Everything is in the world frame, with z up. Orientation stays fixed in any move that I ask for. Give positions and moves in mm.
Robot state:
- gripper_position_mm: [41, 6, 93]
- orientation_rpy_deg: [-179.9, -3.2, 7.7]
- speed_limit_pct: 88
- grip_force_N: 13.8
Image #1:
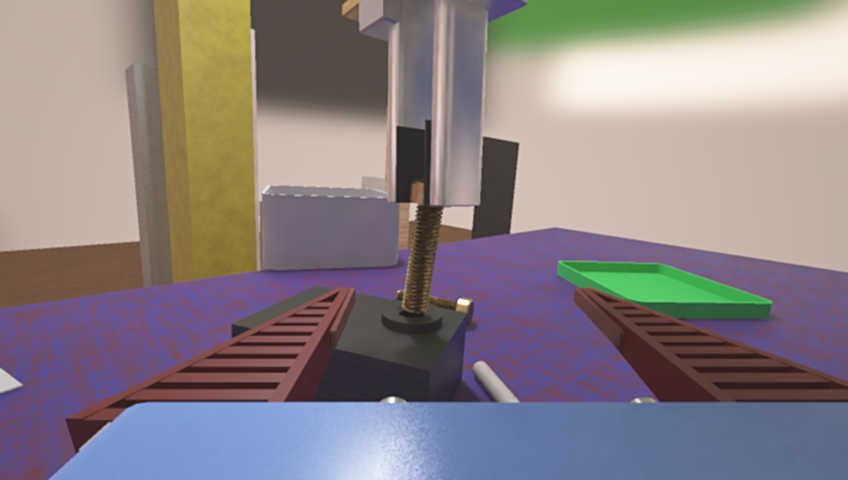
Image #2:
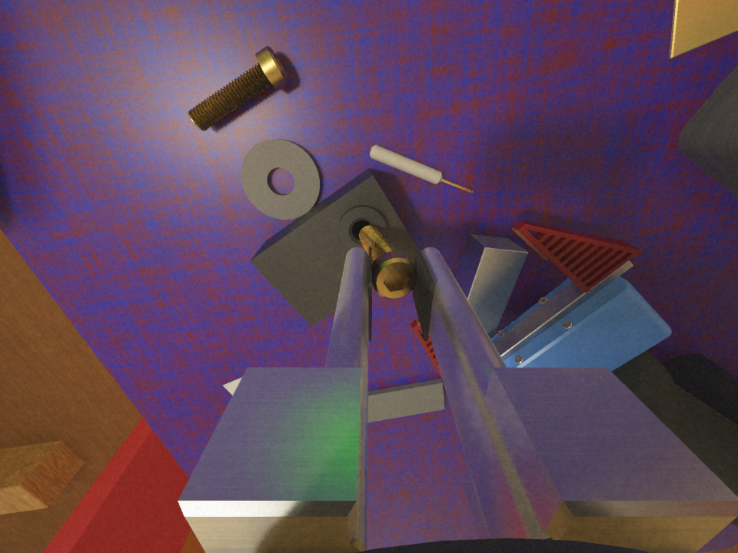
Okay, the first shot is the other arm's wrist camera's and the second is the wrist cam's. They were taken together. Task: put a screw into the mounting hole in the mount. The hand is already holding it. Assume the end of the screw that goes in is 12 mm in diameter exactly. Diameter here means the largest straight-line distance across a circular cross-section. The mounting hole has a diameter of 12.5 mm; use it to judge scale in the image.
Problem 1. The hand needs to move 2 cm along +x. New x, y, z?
[61, 6, 93]
